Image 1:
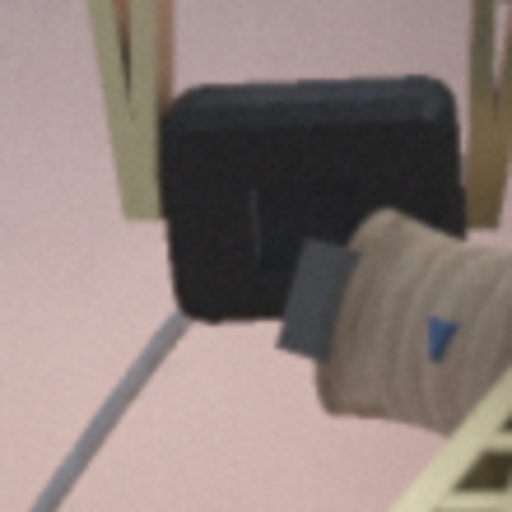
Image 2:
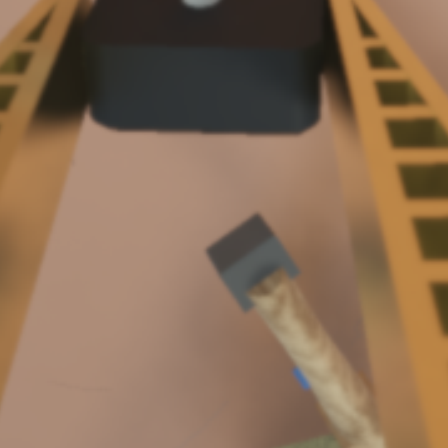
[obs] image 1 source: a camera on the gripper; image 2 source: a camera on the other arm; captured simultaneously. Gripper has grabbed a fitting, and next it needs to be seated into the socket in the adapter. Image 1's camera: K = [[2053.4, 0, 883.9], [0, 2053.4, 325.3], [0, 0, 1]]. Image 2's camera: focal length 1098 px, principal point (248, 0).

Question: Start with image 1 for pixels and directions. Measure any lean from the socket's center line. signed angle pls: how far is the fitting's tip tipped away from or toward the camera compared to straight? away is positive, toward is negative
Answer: +13°

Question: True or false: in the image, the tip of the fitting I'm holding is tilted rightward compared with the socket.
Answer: False

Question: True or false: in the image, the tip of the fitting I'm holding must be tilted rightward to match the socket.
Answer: True

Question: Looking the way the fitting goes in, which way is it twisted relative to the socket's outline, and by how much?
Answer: Clockwise, 24°

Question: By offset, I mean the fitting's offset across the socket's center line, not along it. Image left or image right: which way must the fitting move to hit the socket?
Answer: Image left

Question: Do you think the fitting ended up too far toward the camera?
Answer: Yes

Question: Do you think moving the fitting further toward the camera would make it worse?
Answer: Yes

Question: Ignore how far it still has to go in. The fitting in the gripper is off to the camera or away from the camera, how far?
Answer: To the camera, 1 mm.
